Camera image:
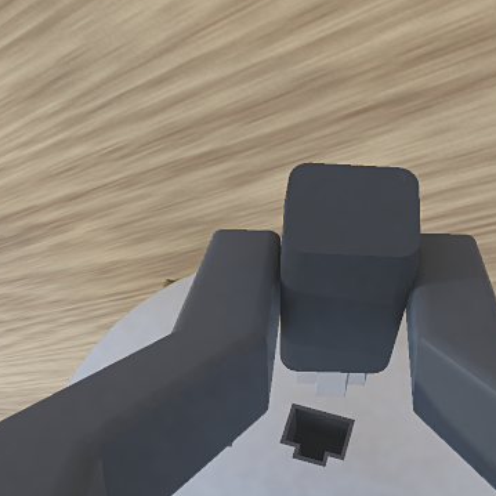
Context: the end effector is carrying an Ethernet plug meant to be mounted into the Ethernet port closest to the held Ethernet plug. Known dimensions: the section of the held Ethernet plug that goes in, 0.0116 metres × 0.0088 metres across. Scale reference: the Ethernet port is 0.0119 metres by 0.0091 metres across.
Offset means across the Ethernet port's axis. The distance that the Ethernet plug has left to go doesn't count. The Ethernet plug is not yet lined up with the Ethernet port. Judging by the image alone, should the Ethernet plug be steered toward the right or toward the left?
Toward the left

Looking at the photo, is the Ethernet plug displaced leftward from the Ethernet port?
No

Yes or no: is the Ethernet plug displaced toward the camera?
No

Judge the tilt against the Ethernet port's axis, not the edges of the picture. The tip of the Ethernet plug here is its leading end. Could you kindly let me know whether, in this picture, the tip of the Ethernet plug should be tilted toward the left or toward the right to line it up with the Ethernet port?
The tip should be tilted toward the right.

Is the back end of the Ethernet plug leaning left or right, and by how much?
Right, 2°

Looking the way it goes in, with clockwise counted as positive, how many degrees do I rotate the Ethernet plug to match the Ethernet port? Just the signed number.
+14

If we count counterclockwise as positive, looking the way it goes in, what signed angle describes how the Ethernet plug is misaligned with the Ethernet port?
14°

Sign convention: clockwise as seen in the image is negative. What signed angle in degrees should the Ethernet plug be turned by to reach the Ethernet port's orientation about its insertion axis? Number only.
-14
